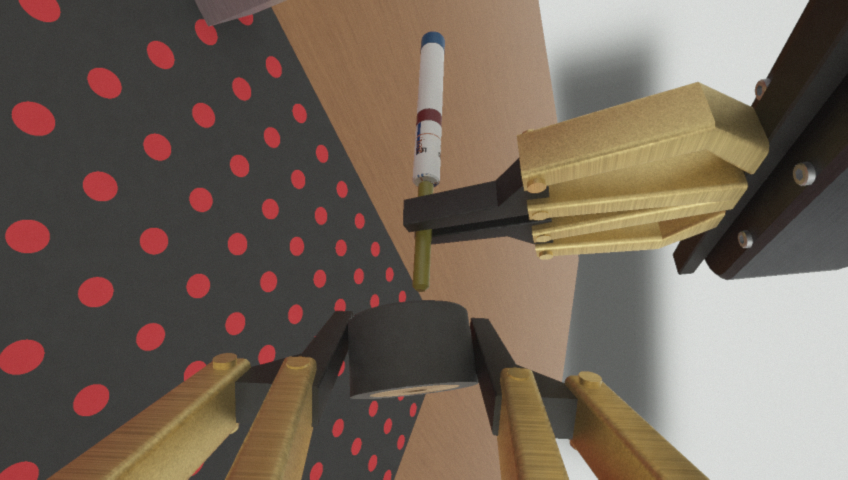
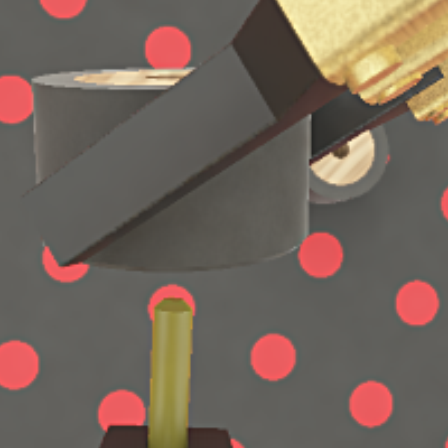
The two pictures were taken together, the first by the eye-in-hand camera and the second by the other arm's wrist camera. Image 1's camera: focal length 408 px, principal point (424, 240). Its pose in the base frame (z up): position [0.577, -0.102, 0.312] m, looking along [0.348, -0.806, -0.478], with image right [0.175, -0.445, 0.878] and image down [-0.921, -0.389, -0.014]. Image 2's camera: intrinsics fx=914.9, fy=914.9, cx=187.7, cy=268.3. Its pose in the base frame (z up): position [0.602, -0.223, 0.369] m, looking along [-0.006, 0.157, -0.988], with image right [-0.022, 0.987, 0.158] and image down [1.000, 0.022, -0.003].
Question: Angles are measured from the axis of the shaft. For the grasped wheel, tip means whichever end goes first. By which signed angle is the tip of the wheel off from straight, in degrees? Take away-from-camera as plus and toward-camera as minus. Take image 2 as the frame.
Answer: +8°
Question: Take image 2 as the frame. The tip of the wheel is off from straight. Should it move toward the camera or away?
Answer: toward
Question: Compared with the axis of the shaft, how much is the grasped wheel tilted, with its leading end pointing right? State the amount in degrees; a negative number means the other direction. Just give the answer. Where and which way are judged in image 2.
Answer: 3
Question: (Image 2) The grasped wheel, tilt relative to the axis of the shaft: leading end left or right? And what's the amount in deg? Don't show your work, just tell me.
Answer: 3° right
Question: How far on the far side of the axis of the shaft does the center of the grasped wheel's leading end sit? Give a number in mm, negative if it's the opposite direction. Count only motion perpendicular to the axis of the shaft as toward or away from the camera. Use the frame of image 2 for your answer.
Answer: 3.7
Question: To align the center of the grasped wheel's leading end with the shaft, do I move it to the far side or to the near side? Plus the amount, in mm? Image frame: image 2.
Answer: 3.7 mm to the near side
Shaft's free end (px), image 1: (420, 290)
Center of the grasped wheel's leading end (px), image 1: (407, 316)
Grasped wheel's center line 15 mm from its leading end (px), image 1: (412, 369)
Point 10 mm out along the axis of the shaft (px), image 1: (419, 323)
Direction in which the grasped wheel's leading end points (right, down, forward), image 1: [-0.11, -0.91, 0.41]
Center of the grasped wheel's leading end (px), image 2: (174, 236)
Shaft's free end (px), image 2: (173, 299)
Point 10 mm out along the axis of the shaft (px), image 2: (176, 222)
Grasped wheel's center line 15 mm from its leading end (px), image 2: (172, 122)
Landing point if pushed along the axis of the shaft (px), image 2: (171, 294)
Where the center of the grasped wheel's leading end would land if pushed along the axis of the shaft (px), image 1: (409, 291)
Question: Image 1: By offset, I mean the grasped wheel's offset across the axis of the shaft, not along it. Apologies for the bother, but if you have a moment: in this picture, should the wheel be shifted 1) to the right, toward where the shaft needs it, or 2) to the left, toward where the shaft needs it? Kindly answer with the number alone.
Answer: 1
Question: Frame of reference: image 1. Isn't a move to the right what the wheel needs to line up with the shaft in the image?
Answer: Yes
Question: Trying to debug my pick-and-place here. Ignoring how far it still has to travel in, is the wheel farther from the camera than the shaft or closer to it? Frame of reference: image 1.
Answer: Farther
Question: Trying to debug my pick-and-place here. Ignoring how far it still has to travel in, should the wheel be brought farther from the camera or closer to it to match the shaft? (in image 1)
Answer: Closer
